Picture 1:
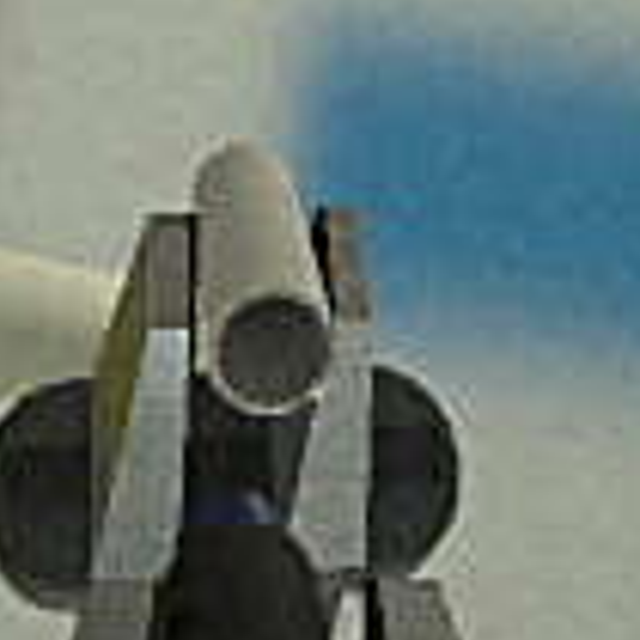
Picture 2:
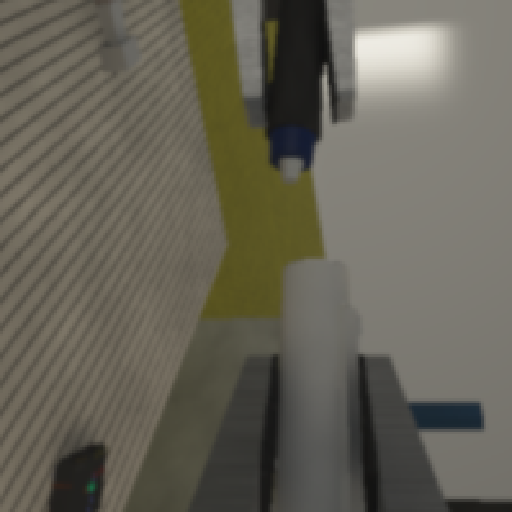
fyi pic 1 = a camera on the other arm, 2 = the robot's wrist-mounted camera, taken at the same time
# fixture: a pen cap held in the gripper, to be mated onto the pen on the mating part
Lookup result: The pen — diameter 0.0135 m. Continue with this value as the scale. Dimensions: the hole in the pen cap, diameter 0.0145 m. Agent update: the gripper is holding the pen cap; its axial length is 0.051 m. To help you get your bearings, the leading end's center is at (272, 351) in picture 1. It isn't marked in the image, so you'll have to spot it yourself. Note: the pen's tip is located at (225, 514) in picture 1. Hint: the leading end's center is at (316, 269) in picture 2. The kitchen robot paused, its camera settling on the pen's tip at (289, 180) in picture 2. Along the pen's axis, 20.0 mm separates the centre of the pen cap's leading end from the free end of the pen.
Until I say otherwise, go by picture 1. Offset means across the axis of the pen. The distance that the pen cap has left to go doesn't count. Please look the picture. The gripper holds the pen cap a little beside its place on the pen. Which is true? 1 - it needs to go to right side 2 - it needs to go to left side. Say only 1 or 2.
2
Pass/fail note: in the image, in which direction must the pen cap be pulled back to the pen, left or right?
Left
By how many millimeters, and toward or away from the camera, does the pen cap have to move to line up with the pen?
6.0 mm away from the camera.
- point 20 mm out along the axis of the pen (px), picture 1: (209, 414)
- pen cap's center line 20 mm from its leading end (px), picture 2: (316, 360)
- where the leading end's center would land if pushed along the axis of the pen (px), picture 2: (319, 193)
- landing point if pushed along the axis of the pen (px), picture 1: (296, 442)
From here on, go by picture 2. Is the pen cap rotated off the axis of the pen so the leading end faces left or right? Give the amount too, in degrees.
2.1° left
